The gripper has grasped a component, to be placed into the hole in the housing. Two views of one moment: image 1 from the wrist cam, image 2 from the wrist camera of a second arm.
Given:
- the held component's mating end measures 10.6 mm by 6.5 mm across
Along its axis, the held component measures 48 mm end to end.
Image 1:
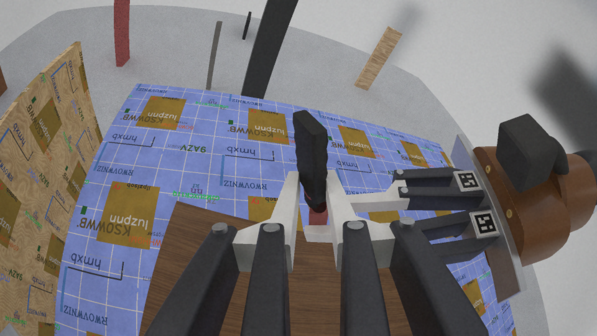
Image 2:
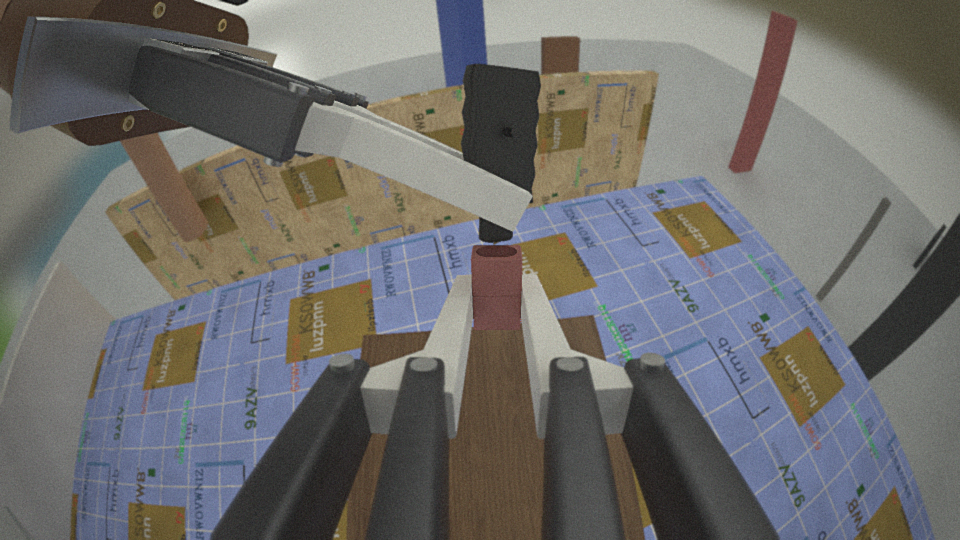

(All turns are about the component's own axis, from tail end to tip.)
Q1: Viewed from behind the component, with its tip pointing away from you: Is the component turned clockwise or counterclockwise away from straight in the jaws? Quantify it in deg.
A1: 24° counterclockwise

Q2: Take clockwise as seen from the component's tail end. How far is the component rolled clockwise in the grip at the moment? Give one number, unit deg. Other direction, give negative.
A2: -24

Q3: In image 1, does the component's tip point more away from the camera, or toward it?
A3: Away
